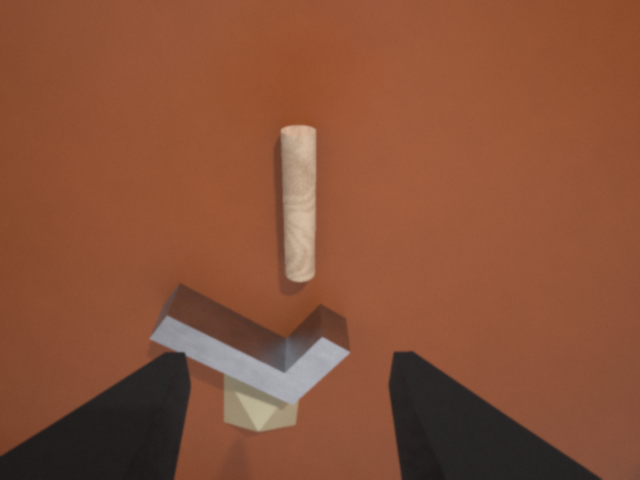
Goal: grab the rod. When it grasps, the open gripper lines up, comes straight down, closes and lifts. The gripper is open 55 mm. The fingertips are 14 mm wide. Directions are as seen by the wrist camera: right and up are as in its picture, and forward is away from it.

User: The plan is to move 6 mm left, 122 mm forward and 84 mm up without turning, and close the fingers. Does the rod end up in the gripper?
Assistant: Yes.

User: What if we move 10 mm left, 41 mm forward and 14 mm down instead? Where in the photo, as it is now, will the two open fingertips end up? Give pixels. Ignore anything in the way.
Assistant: (195, 374) and (346, 373)

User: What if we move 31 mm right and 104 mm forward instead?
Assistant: (310, 309) and (418, 309)

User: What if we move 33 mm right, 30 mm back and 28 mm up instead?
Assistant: (309, 270) and (574, 271)

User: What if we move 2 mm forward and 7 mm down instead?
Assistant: (190, 392) and (389, 390)

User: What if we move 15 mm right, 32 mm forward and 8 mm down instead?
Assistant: (261, 366) and (420, 365)

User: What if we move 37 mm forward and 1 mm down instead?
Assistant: (219, 340) and (374, 340)

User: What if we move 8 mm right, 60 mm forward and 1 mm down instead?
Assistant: (252, 327) and (387, 327)

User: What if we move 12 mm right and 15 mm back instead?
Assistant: (218, 387) and (448, 385)
